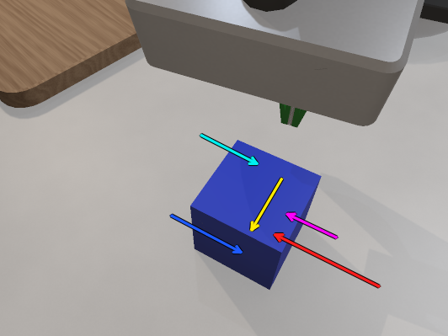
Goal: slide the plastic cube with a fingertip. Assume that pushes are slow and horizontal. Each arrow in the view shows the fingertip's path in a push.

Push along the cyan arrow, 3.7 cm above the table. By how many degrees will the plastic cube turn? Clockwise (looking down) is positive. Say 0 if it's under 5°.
23
